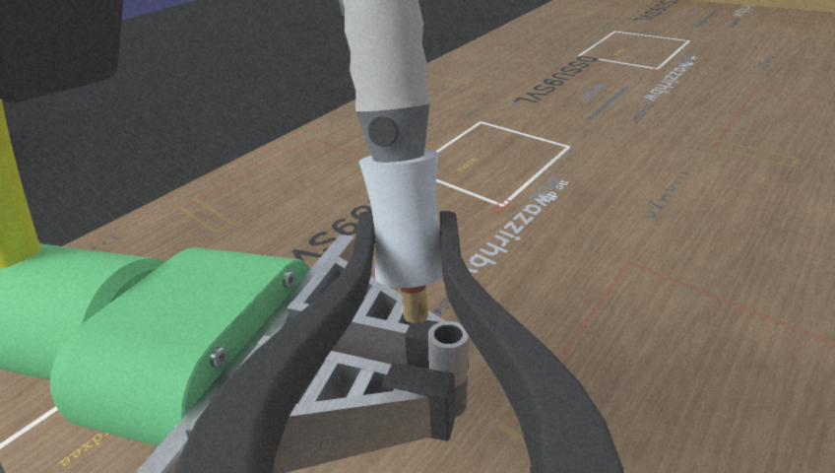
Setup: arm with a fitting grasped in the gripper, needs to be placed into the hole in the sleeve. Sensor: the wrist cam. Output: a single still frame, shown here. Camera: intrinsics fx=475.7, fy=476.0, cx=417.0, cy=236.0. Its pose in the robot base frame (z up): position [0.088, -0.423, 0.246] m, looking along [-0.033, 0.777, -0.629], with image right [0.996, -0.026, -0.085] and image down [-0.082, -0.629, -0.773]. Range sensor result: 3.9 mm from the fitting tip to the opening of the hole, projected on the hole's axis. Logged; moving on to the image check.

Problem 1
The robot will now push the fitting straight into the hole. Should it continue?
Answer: Not yet. Tilt the fitting's tail end 4° right and 10° to the near side, pivoting on its leading end. Shift the fitting 7.5 mm right and 1.9 mm to the near side. Then push it straight in.
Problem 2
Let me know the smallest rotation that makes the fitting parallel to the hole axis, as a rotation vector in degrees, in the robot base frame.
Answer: [10, 3, -1]
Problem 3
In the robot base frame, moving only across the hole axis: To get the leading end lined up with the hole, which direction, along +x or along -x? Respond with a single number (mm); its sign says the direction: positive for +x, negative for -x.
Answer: 7.5
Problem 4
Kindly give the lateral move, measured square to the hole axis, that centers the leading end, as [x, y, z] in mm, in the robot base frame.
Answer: [7.5, -2.1, 0.0]
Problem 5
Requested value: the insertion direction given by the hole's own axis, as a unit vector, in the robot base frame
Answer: [-0.05, -0.17, -0.98]
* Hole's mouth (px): [448, 334]
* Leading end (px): [416, 316]
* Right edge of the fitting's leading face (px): [428, 315]
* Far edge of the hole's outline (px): [447, 325]
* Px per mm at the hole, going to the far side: 2.8
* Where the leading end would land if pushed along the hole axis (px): [417, 329]
